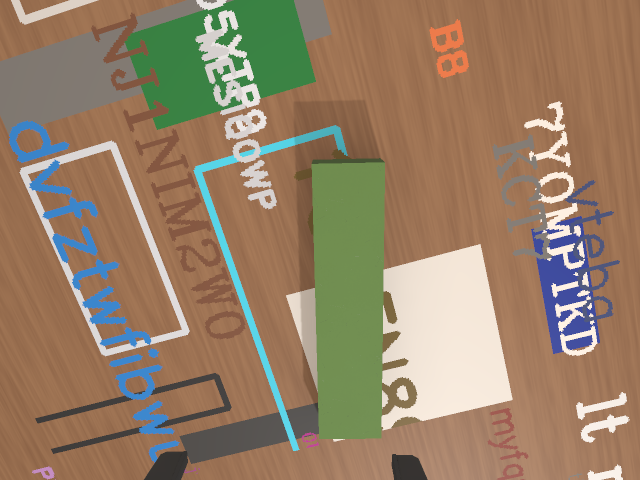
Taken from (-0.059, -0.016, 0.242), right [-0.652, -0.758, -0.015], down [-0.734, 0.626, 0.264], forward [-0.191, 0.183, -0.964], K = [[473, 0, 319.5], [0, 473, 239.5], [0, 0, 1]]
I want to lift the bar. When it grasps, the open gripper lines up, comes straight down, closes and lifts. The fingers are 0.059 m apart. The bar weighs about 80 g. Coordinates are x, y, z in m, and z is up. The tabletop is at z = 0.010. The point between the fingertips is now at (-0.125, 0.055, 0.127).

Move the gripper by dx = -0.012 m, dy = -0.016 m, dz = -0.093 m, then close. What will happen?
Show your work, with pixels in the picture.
Open fingertips: (285, 317) and (408, 318)
Their height above the table: 0.023 m
Way in: clear.
Between the pads: nothing. They close 0.004 m short of it.
Answer: The fingers miss it, and close on air.
